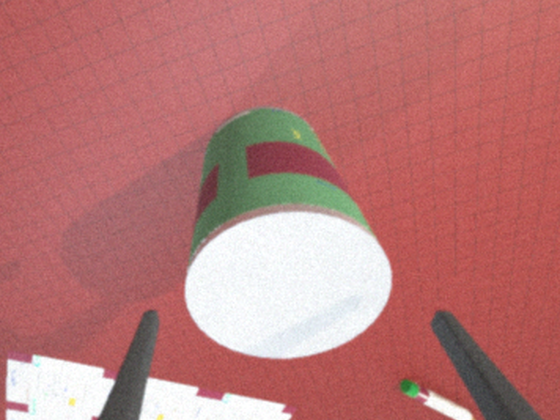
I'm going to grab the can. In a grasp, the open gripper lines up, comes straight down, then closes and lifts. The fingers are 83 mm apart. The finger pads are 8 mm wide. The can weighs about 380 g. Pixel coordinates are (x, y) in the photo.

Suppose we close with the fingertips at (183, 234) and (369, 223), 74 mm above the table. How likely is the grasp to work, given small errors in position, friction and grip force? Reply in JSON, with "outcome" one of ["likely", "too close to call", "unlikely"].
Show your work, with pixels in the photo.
Way in: clear.
The fingers overlap it by 36 mm from their tips.
Width at the pads: 73 mm
Once gripped, the pads press on it head-on.
Weight: about 380 g
Center of mass: (271, 212), 4 mm horizontally from the middle of where it's gripped
The pads can hold that.
Answer: {"outcome": "likely"}
